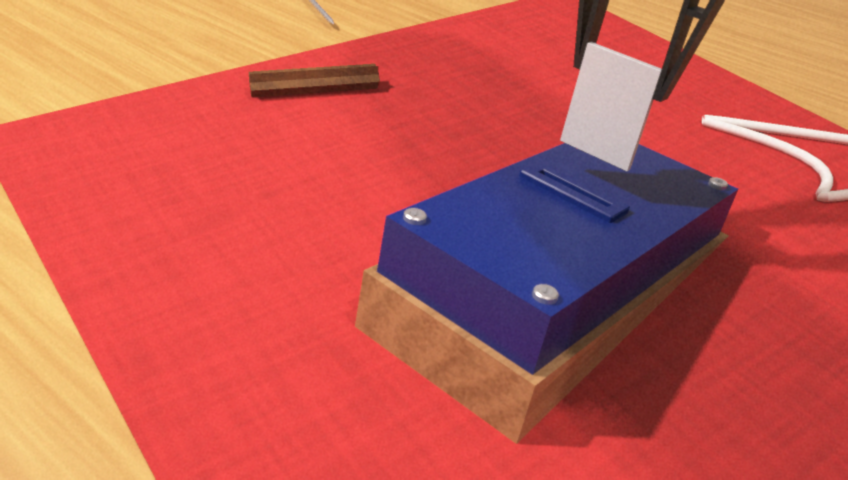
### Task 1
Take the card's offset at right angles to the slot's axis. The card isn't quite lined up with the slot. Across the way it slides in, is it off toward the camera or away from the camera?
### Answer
away
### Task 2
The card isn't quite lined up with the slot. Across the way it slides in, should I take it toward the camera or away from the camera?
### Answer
toward
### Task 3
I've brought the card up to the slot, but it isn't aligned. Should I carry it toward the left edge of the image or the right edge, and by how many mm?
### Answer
The left edge, 2.8 mm
